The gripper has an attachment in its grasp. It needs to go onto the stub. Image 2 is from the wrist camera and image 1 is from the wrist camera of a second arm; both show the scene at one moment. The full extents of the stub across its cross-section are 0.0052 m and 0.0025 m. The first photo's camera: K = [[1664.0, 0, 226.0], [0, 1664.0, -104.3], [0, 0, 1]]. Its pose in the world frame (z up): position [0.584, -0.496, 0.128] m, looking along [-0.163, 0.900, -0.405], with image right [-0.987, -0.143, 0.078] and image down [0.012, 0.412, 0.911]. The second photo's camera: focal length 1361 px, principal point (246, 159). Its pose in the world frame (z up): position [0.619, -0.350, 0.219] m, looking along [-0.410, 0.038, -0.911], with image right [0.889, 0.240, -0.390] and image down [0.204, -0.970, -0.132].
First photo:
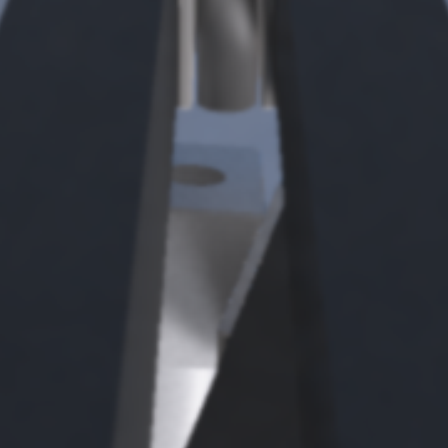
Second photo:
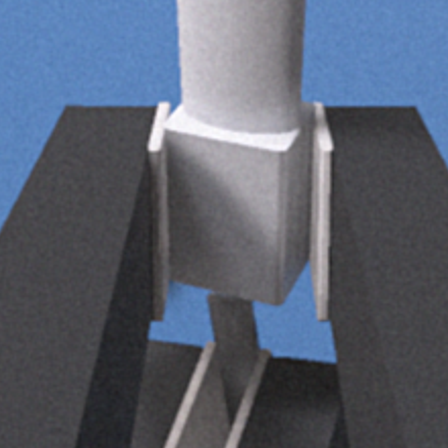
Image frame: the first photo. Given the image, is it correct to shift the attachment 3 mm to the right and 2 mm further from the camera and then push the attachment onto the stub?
Not yet. Tilt the attachment's back end 6 deg to the right and 4 deg nearer to the camera, pivoting on its leading end. Turn it 3 deg anticlockwise, as seen from its back end. Then make that move, and guide it straight on.
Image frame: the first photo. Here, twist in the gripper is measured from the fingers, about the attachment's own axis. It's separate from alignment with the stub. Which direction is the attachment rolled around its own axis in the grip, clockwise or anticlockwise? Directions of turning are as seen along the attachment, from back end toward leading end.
Clockwise
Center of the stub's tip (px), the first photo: (226, 109)
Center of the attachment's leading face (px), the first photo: (194, 175)
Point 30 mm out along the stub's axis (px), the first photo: (226, 380)
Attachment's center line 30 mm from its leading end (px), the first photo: (161, 423)
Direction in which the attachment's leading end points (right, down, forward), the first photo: [0.11, -0.87, -0.48]
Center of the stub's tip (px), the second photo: (228, 293)
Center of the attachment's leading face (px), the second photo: (240, 269)
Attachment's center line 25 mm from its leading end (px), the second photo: (240, 49)
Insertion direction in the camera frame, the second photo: [0.13, 0.83, 0.54]
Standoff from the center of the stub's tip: 5 mm
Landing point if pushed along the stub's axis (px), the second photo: (247, 309)
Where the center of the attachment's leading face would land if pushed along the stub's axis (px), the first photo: (193, 122)
